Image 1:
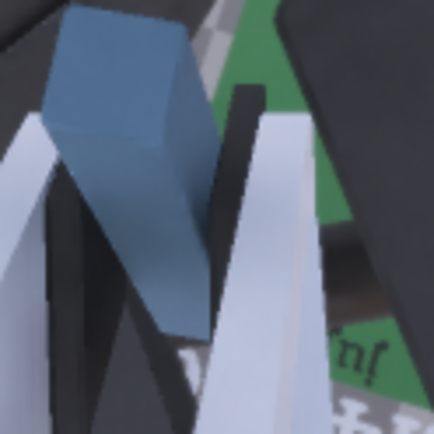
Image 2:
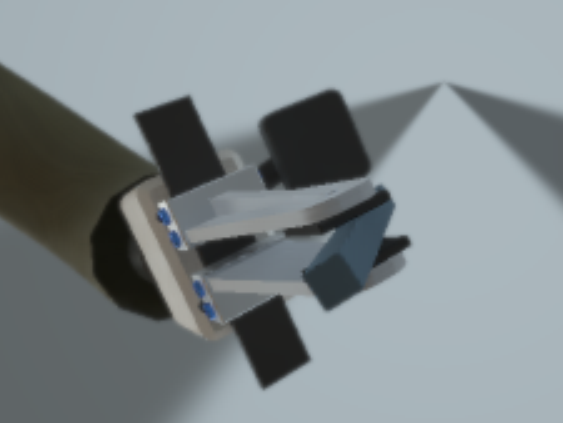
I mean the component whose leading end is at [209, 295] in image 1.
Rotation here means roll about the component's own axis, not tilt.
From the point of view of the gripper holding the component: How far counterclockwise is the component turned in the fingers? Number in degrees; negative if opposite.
-9.5
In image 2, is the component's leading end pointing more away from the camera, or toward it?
Toward
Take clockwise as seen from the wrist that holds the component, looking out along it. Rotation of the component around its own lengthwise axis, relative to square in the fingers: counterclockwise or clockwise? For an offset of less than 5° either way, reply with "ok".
Clockwise
